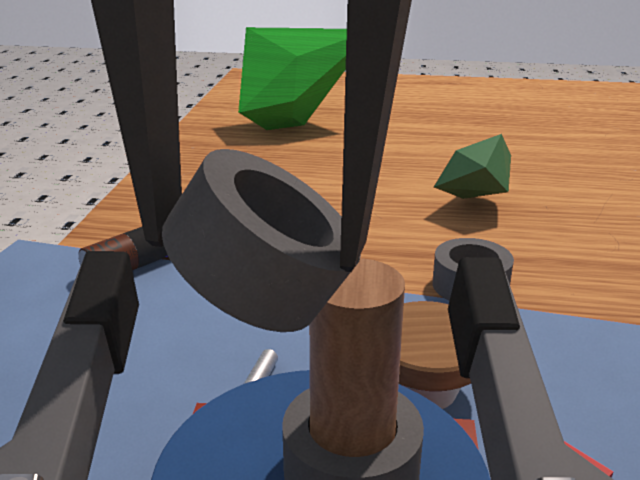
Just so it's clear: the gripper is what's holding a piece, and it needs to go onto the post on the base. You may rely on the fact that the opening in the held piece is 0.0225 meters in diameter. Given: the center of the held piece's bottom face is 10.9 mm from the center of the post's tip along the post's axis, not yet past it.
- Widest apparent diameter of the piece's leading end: 177 px
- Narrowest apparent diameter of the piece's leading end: 85 px
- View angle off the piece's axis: 62°
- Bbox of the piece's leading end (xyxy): [161, 210, 315, 333]
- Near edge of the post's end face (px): (360, 308)
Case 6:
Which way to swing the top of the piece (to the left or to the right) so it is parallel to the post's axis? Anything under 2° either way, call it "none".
Left
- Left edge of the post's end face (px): (308, 282)
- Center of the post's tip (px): (356, 281)
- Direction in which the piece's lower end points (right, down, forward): [-0.55, 0.74, 0.39]
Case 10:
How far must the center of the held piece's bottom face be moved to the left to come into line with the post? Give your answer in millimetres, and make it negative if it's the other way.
-24.2
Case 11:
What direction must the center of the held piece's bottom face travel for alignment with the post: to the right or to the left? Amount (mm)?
Right, 24.2 mm
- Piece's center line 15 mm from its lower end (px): (281, 211)
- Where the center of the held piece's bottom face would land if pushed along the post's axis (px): (244, 313)
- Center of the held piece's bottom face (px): (241, 268)
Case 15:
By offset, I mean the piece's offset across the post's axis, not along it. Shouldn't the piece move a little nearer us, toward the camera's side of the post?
No
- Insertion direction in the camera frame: [0.00, 0.88, 0.47]
